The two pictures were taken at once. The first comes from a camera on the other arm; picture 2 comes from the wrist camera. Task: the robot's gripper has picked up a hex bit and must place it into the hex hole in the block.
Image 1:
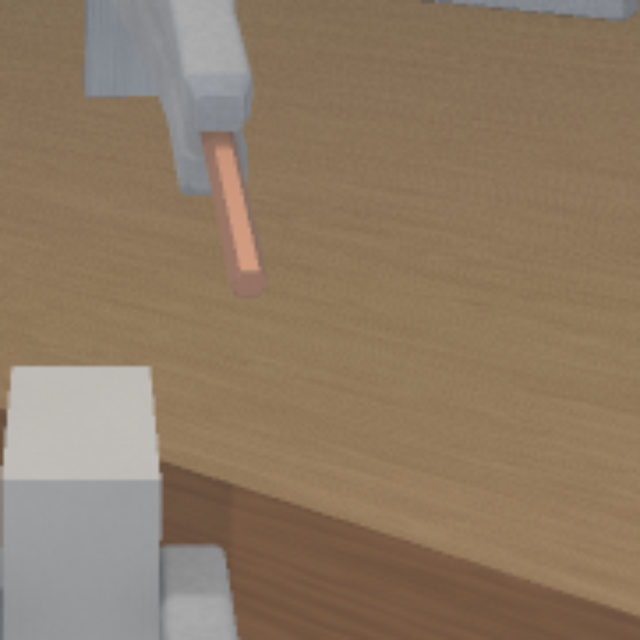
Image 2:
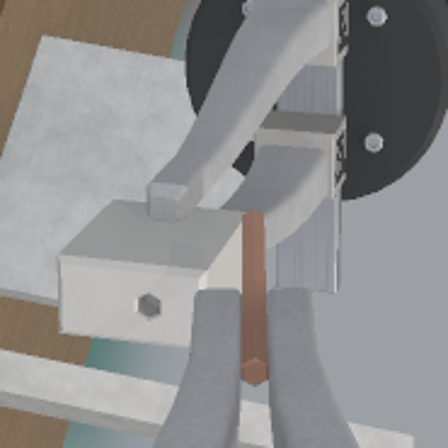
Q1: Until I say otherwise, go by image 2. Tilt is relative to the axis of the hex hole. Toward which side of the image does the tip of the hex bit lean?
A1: Left

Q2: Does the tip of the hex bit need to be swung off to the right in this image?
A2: Yes.

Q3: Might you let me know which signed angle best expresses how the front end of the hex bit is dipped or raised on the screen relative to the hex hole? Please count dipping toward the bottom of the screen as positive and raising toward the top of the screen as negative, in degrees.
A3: -3°

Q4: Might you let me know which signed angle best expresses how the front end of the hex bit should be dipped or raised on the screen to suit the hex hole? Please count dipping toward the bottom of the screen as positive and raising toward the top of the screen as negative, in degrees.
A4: +3°

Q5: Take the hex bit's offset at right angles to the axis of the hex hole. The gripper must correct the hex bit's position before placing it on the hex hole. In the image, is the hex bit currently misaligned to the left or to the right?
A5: To the right

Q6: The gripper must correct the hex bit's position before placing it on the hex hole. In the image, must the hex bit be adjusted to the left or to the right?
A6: To the left

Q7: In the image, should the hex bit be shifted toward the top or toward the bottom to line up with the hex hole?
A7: Toward the bottom

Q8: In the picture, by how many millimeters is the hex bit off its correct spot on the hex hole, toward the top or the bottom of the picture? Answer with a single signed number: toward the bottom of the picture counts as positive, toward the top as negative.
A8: -16 mm

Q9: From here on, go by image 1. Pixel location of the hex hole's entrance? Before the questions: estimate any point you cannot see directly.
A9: [81, 452]

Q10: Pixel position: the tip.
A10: [249, 285]

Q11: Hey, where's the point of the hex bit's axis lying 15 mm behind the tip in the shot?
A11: [232, 205]

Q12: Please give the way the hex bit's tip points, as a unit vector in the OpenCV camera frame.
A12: [0.04, 0.49, -0.87]

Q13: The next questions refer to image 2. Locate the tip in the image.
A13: [253, 219]

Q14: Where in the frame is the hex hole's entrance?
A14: [147, 306]

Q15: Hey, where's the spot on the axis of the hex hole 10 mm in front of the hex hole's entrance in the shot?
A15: [126, 334]

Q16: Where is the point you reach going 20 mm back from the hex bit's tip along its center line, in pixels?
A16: [254, 278]

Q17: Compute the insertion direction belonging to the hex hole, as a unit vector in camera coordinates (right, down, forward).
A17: [0.23, -0.19, 0.96]

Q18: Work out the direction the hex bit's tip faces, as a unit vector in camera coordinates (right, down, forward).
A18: [-0.03, -0.24, 0.97]

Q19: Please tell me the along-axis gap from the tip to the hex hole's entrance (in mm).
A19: 0

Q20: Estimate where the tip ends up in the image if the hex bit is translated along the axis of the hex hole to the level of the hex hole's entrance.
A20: [254, 218]

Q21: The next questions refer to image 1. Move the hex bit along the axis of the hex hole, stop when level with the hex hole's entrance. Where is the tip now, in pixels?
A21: [249, 287]

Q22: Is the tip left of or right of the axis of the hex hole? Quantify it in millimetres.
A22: 18 mm right
